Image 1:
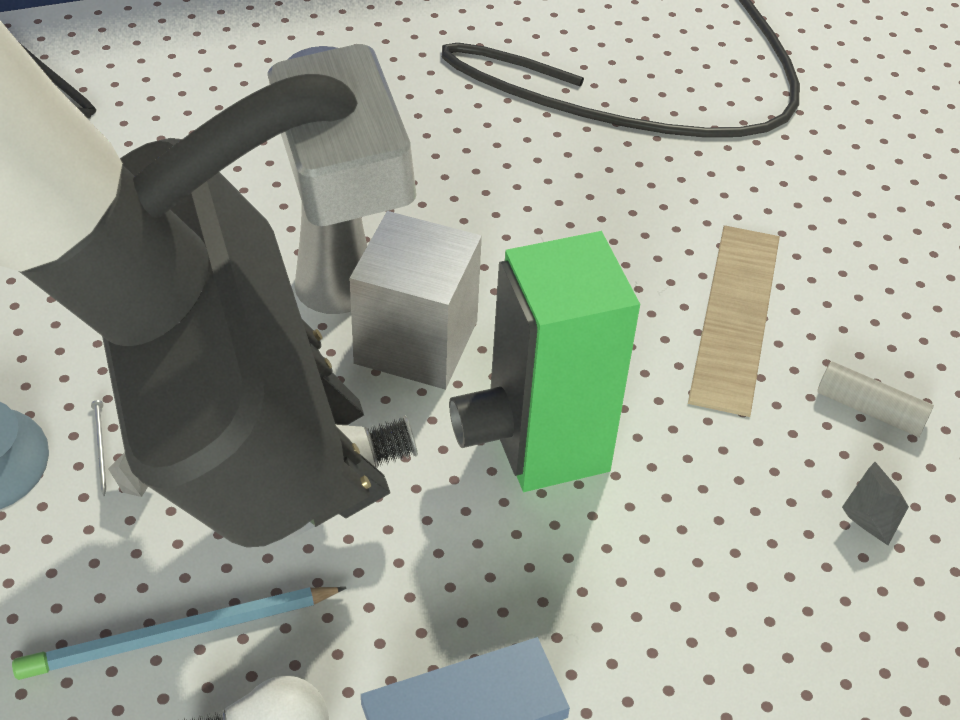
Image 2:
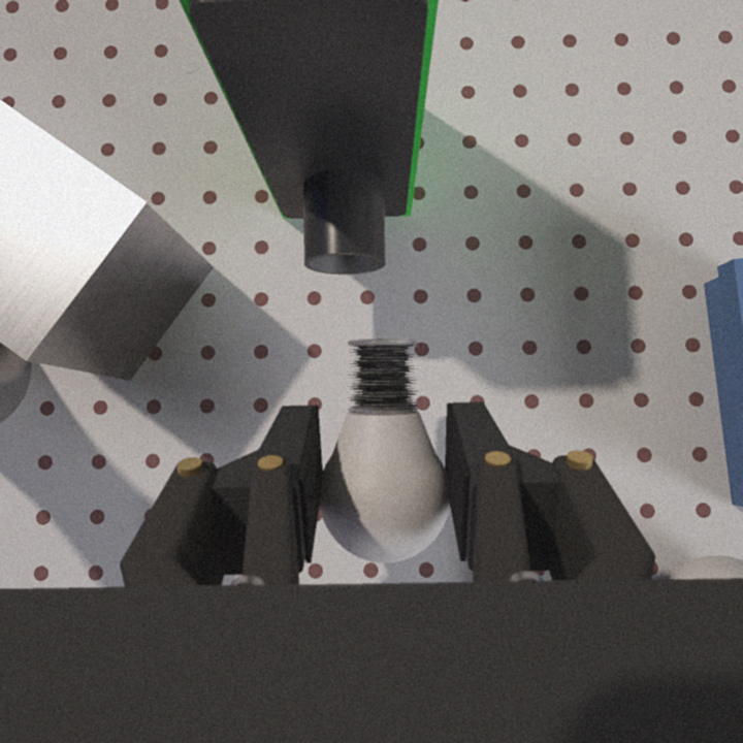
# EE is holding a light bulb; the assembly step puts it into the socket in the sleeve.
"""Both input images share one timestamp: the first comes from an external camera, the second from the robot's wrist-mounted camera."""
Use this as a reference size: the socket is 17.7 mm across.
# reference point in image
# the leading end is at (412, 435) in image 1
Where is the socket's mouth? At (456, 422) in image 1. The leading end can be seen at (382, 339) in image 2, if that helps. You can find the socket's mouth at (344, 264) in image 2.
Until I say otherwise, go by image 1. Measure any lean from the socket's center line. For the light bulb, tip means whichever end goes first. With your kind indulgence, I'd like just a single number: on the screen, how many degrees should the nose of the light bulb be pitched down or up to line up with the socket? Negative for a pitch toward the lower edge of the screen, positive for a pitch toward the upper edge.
-4°
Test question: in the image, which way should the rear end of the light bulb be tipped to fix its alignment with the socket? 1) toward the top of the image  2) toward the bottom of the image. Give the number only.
1
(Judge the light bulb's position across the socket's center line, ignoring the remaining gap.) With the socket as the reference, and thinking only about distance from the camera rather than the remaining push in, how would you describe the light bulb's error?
Closer to the camera than the target
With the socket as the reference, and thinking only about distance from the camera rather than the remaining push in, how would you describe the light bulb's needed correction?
Further from the camera
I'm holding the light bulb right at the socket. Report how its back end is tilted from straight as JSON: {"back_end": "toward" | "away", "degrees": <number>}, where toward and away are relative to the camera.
{"back_end": "away", "degrees": 6}
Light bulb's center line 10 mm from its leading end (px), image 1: (387, 443)
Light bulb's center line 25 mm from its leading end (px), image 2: (383, 446)
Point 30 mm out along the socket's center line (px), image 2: (346, 382)
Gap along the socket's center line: 21.0 mm
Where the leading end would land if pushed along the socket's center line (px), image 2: (380, 251)
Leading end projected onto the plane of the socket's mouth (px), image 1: (464, 423)
